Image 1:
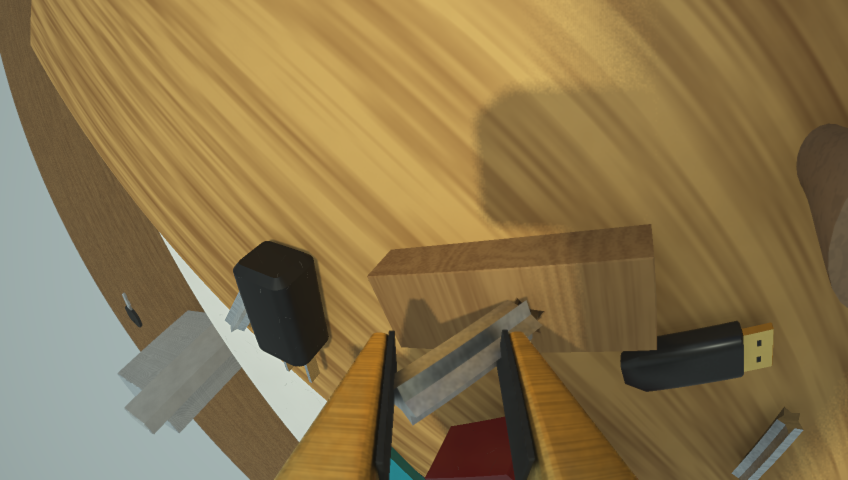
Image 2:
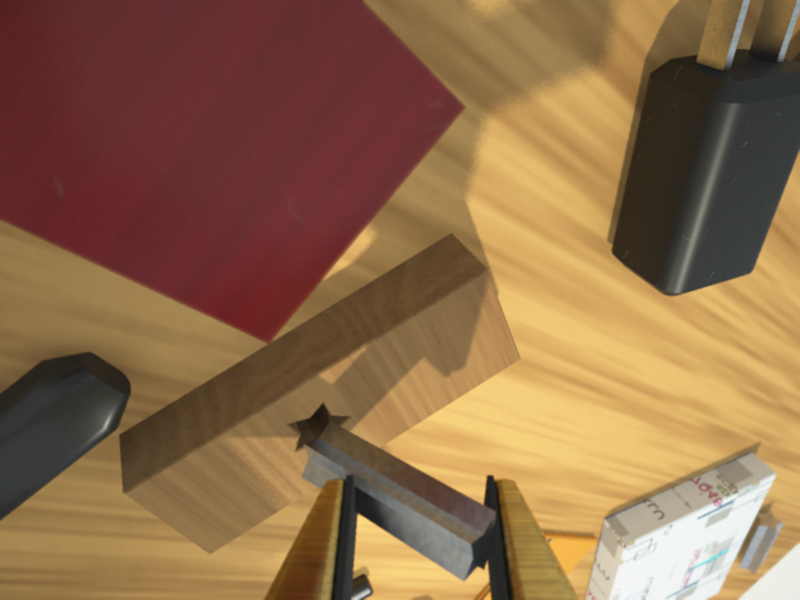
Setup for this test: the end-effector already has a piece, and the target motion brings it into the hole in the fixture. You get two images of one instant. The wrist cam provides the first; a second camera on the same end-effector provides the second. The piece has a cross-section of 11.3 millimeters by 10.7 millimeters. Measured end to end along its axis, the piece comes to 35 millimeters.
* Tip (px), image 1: [523, 317]
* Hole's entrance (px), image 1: [522, 318]
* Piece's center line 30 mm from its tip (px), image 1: [422, 388]
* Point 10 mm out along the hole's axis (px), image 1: [511, 346]
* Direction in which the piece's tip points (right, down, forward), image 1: [0.79, -0.40, 0.46]
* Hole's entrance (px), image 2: [318, 428]
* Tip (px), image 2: [321, 450]
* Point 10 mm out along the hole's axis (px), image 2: [335, 468]
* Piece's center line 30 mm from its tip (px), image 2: [454, 529]
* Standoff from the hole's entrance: 3 mm
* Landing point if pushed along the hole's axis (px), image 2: [317, 440]
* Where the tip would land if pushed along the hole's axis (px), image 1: [526, 310]

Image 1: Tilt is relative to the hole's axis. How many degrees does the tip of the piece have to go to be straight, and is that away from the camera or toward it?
8.6°, away from the camera

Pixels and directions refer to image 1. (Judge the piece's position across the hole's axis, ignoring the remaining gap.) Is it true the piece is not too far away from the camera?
Yes

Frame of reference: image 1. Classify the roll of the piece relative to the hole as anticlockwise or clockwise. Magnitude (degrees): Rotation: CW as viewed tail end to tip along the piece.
Clockwise, 20.1°

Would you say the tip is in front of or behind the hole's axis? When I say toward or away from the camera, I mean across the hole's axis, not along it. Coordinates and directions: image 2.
Behind

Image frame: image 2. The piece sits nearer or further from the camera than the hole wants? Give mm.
Further, 3 mm.
